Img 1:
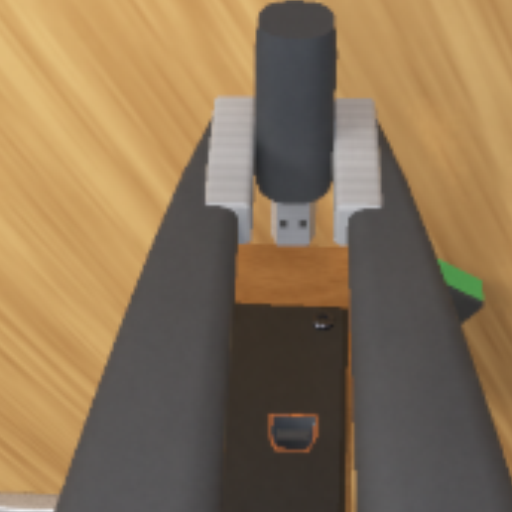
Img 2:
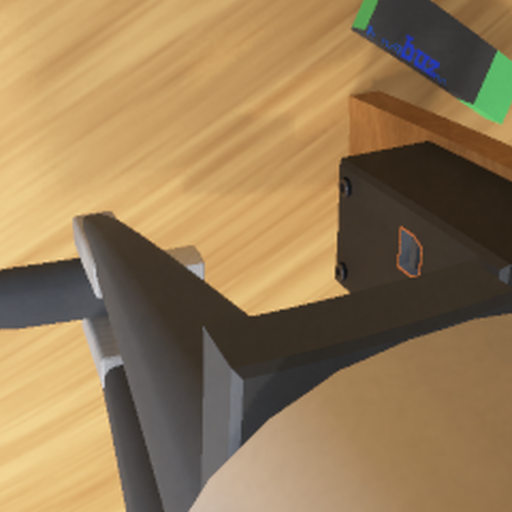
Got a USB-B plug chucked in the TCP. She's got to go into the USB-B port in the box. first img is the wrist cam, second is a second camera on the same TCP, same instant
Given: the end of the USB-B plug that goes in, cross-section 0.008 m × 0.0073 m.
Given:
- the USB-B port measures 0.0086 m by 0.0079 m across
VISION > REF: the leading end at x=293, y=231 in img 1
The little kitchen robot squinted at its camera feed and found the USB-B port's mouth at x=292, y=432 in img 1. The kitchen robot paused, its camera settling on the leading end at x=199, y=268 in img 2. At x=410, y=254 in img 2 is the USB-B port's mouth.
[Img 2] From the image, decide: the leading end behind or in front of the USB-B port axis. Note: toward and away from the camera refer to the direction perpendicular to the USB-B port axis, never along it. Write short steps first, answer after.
Img 2: leading end at x=199, y=268, USB-B port at x=410, y=254
Img 1: leading end at x=293, y=231, USB-B port at x=292, y=432
Let g be the gap along the axis, d the offset away from img 2's camera, and s the offset downward in img 2
s ≈ -6.6 mm
In img 2 it looks 43.4 mm out along the axis: 0.85 g + 0.52 d + 0.01 s = 43.4
In img 1 it looks -0.6 mm across the axis (right is positive): -0.46 d - 0.89 s = -0.6
Solving: g = 42.5 mm, d = 14.1 mm
Answer: Behind

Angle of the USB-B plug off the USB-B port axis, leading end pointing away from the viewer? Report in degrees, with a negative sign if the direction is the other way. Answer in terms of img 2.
0

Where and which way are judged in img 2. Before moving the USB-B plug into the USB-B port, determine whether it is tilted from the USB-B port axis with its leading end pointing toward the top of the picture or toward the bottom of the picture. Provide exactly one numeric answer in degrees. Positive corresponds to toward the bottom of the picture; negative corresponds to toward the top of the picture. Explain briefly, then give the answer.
Leading end at x=199, y=268
30 mm back along its center line: x=59, y=291
If it were straight, that would be at x=59, y=291
The difference has a component of 0.0 px toward the top of the picture
At about 4.85 px/mm, that's 0.0 / 4.85 = 0.0 mm
Its rear end leans asin(0.0 / 30) = 0° that way
Answer: 0

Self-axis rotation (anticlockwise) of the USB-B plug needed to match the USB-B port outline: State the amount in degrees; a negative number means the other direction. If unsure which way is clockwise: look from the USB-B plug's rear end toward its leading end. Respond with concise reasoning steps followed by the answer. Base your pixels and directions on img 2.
Across its leading end, its midline runs from x=199, y=250 to x=200, y=285
Matched to the USB-B port, that would run from x=199, y=251 to x=199, y=285
So it's rolled about 2° anticlockwise
Answer: -2

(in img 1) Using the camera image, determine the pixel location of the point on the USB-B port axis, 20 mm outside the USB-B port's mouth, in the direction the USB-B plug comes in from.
x=293, y=375

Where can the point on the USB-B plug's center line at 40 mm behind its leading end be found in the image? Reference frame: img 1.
x=295, y=50

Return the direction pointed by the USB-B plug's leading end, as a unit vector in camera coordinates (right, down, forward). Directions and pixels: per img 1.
[-0.02, 0.78, 0.63]

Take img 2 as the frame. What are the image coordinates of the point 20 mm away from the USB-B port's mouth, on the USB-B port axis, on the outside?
x=328, y=274

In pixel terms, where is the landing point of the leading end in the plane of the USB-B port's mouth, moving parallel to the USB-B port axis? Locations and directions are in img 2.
x=373, y=231

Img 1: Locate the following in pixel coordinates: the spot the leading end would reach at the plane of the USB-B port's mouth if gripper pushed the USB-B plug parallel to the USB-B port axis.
x=291, y=369
